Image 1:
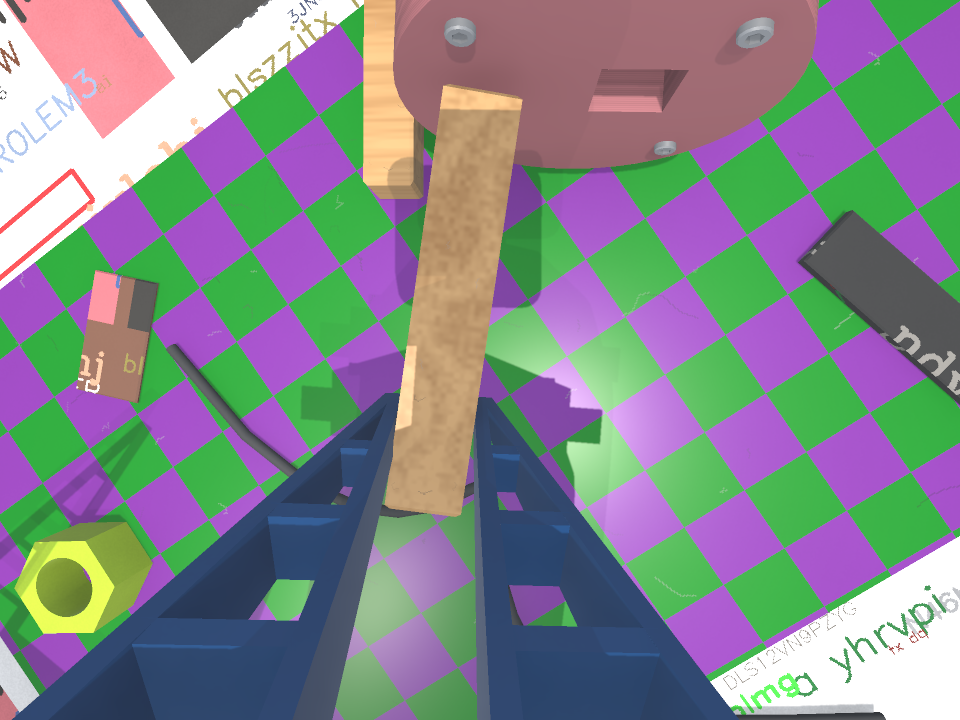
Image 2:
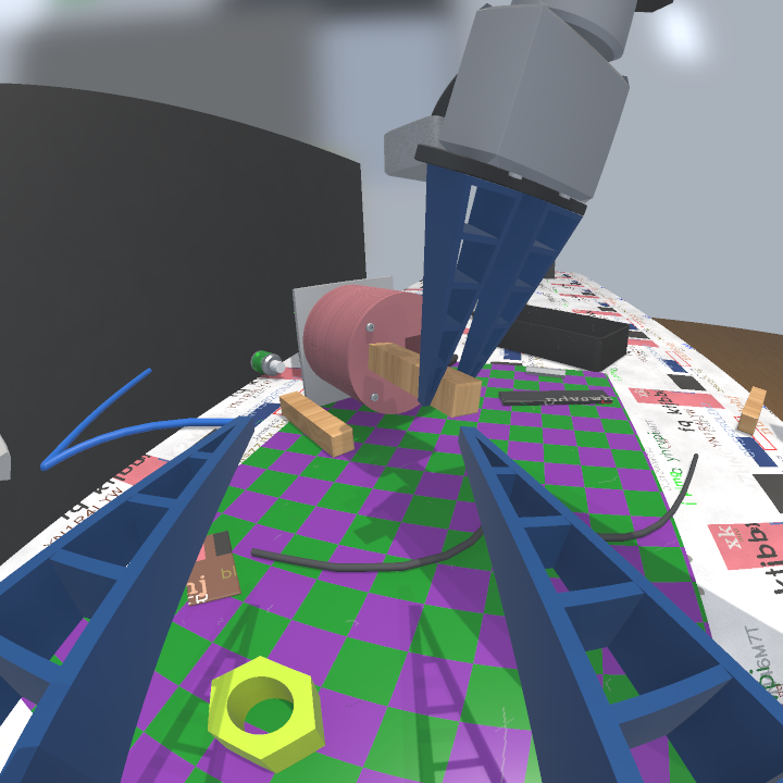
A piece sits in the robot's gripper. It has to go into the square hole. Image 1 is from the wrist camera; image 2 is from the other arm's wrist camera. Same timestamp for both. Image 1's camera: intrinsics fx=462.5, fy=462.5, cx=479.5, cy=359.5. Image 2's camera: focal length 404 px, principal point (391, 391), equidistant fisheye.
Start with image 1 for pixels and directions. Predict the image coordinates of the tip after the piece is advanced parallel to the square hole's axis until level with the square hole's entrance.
(483, 83)
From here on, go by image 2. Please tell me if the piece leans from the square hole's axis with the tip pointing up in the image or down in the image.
Up
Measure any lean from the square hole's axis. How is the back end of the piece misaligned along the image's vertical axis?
Tilted down
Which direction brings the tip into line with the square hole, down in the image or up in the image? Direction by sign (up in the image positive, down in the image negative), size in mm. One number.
+12.5
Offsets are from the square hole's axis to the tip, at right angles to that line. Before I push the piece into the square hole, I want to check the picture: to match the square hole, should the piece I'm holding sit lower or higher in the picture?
higher
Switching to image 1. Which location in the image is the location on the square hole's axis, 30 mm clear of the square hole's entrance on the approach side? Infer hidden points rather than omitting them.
(625, 232)
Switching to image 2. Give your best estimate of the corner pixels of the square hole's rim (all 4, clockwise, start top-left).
(404, 338), (424, 333), (425, 357), (405, 362)
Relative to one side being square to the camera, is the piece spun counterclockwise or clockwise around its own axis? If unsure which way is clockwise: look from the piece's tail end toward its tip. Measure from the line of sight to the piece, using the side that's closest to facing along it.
Counterclockwise
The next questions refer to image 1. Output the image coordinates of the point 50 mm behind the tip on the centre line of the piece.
(448, 335)
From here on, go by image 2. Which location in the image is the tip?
(379, 355)
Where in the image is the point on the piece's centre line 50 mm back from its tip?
(423, 377)
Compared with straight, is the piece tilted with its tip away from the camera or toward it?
It's tilted with its tip away from the camera.
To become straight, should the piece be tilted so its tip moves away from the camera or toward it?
It should be tilted so its tip moves toward the camera.
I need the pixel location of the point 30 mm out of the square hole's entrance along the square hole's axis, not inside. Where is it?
(444, 357)
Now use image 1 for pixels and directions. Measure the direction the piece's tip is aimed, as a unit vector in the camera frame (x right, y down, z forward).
[0.15, -0.99, -0.05]
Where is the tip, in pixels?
(481, 106)
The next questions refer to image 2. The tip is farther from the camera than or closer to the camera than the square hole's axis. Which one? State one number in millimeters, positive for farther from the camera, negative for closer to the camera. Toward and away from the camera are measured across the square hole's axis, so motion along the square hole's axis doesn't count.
-30.4
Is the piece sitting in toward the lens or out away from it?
in
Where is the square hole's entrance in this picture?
(415, 347)
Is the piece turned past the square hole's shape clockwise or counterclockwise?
clockwise
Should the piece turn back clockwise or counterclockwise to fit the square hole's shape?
counterclockwise
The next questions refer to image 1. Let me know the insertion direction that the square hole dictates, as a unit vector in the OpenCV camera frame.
[0.05, -1.00, -0.05]
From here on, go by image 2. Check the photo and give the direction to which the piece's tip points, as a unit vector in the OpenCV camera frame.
[-0.49, -0.31, 0.82]
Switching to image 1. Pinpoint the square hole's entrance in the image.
(634, 92)
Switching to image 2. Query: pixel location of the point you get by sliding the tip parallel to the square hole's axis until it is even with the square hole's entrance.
(374, 353)
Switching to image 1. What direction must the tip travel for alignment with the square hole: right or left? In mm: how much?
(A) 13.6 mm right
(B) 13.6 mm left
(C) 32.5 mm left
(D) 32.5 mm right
D
